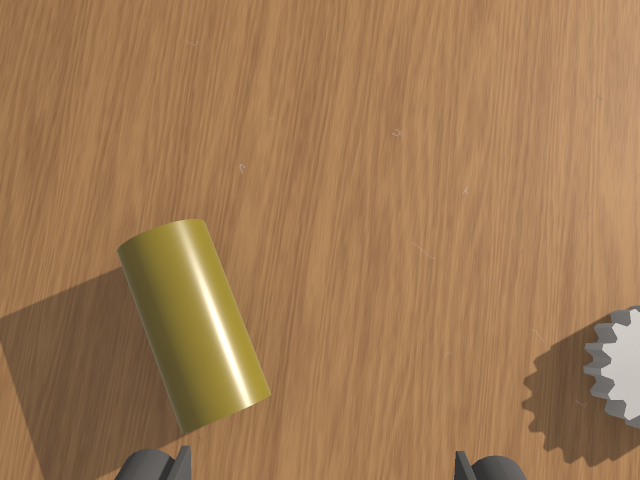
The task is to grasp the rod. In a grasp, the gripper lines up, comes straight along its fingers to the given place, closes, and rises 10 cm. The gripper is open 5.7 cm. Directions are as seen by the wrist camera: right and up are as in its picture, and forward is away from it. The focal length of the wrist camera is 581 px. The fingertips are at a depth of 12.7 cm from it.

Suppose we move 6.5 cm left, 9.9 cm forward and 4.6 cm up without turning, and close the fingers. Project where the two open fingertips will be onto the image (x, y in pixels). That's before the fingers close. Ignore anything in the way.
(80, 251) and (226, 254)

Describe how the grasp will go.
The fingers miss it, and close on air.
